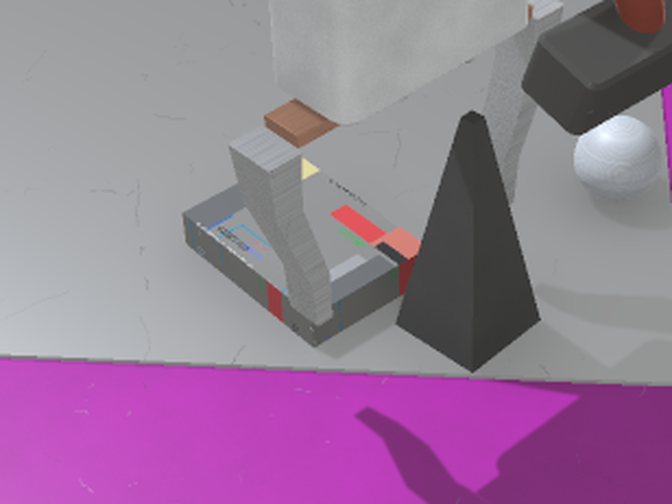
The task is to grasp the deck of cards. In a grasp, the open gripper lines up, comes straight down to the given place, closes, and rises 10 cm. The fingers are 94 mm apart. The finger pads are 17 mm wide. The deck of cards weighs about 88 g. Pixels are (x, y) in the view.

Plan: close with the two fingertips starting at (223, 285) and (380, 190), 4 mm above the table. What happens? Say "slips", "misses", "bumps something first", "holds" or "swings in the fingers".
holds
